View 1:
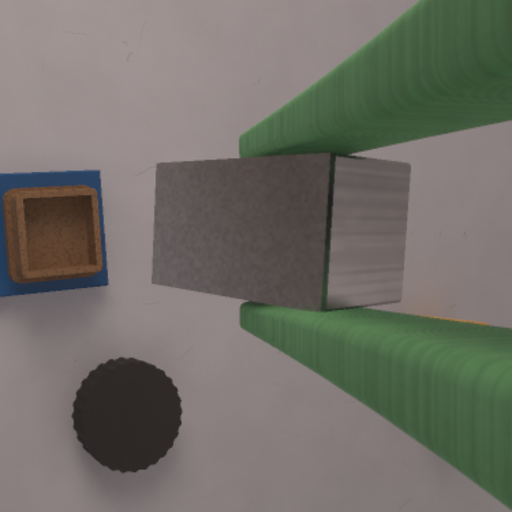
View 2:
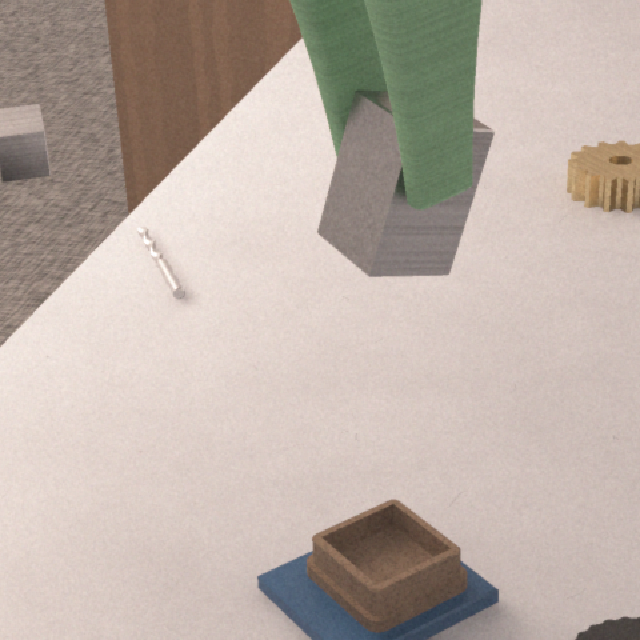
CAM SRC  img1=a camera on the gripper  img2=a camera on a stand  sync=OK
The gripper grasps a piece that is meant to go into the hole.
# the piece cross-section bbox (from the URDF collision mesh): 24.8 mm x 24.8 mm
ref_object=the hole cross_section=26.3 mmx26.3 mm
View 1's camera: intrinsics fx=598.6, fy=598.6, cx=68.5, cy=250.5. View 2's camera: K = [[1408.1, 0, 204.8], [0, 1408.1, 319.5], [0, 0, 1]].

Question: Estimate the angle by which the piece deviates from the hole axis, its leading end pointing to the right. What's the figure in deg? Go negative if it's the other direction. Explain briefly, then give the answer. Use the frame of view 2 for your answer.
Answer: Leading end at [382, 255]
10 mm back along its center line: [392, 219]
If it were straight, that would be at [381, 219]
The difference has a component of 11.2 px to the right
At about 4.03 px/mm, that's 11.2 / 4.03 = 2.8 mm
Its rear end leans asin(2.8 / 10) = 16° that way, so its leading end points to the left
Final answer: -16
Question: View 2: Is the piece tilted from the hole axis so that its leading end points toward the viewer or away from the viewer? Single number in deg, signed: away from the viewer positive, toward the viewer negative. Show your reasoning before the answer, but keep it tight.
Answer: Leading end at [382, 255]
10 mm back along its center line: [392, 219]
If it were straight, that would be at [381, 219]
The difference has a component of 1.5 px away from the viewer
At about 1.72 px/mm, that's 1.5 / 1.72 = 0.9 mm
Its rear end leans asin(0.9 / 10) = 5° that way, so its leading end points toward the viewer
Final answer: -5
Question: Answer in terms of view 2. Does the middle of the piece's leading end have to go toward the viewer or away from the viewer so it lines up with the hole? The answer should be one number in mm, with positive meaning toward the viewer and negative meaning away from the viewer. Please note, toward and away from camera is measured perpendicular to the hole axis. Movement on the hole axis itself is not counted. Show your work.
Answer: View 2: leading end at [382, 255], hole at [385, 542]
View 1: leading end at [193, 224], hole at [60, 232]
Let g be the gap along the axis, d the offset away from view 2's camera, and s the offset to the right in view 2
s ≈ 0.3 mm
In view 2 it looks 71.9 mm out along the axis: 0.78 g + 0.62 d = 71.9
In view 1 it looks 0.9 mm across the axis (down is positive): -0.78 d + 0.62 s = 0.9
Solving: g = 92.9 mm, d = -0.9 mm
Final answer: -0.9
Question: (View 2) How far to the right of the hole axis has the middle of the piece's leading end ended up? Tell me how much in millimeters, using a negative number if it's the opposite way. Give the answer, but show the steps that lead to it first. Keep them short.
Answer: Leading end at [382, 255], hole at [385, 542]
Gap along the axis ≈ 92.4 mm
Pushed straight in, it lands at [386, 544]
Its miss has a component of 1.0 px to the right
Scale that way ≈ 3.53 px/mm
Offset = 1.0 / 3.53 = 0.3 mm
Final answer: 0.3
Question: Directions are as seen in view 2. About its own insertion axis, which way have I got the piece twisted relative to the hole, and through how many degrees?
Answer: Clockwise, through 4 degrees.
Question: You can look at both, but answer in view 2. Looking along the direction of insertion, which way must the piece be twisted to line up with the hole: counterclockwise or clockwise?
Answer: counterclockwise
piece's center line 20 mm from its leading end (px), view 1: [271, 228]
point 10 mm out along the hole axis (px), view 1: [69, 231]
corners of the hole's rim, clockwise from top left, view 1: [23, 198], [91, 194], [96, 265], [28, 271]
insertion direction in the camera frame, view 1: [-0.33, 0.00, 0.94]
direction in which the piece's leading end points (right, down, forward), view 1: [-0.58, -0.08, 0.81]
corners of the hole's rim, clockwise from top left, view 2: [321, 537], [393, 503], [451, 548], [376, 584]
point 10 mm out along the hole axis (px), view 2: [385, 514]
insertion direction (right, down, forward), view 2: [0.08, 0.87, 0.49]
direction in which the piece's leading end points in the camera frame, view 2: [-0.21, 0.88, 0.43]
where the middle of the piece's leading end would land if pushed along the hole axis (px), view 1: [60, 235]
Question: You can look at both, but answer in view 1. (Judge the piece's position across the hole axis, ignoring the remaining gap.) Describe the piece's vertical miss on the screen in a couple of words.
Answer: Too far down
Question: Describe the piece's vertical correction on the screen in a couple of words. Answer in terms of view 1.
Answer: Move it up
